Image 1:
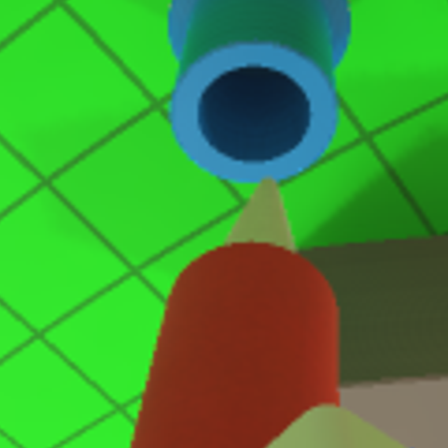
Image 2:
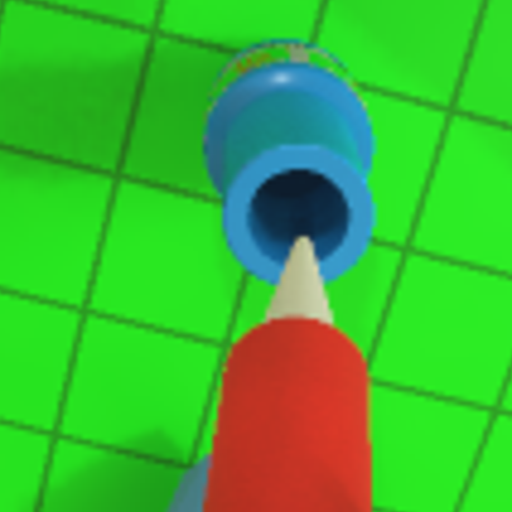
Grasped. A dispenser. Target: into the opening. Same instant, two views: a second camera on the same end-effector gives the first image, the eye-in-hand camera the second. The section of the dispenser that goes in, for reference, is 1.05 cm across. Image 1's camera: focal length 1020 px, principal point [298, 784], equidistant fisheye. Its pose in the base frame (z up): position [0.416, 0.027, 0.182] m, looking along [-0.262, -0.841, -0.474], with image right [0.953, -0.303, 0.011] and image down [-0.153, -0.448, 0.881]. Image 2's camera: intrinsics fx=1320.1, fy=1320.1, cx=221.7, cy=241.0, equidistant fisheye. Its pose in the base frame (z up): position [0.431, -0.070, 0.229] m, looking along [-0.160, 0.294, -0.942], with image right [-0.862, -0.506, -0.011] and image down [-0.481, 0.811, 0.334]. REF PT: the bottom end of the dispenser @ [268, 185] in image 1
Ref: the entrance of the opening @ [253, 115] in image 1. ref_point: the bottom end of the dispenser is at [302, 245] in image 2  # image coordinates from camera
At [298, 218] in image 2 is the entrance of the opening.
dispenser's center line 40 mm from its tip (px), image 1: [245, 363]
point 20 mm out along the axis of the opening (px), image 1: [249, 186]
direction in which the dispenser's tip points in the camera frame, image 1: [0.02, -0.82, 0.57]
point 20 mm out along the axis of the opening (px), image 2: [305, 270]
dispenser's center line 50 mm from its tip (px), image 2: [289, 482]
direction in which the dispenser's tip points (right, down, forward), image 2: [0.08, -0.43, 0.90]
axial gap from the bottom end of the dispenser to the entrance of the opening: 17 mm
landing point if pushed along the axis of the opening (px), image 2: [296, 202]
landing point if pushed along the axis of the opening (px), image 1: [269, 124]
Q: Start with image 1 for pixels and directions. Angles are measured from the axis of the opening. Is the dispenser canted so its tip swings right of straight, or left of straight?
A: Right
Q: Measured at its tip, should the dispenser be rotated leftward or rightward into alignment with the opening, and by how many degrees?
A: Leftward, 2°
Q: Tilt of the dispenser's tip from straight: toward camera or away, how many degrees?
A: Away, 7°
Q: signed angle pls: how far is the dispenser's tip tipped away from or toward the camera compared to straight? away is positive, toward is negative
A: +7°
